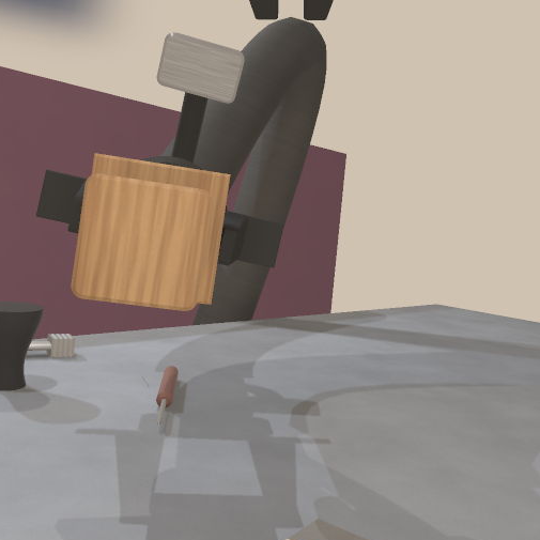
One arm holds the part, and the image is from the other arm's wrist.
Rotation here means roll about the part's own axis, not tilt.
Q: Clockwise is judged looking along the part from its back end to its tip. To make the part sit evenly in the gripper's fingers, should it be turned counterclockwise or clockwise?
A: Counterclockwise
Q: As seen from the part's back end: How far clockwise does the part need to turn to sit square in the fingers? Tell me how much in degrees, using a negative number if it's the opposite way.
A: -4
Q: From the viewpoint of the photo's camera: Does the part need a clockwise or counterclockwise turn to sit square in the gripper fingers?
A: Clockwise
